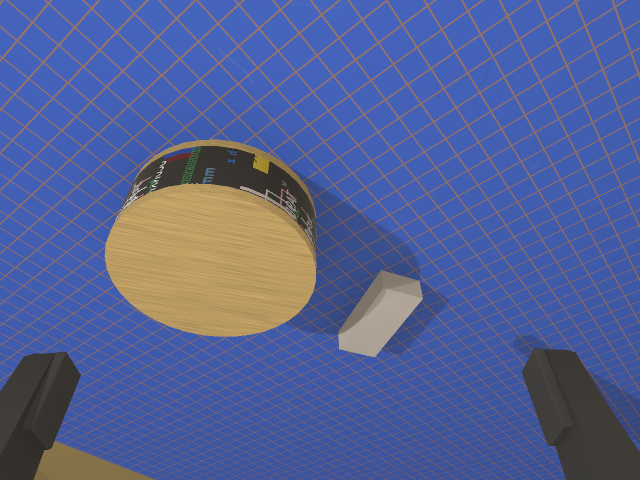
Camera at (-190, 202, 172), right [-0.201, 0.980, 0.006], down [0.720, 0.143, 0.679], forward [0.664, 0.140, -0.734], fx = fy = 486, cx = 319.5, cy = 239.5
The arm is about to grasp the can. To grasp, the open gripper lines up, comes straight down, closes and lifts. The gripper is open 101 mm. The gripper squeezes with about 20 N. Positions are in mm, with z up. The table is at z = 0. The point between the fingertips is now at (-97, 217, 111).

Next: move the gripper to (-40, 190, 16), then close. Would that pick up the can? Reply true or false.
true
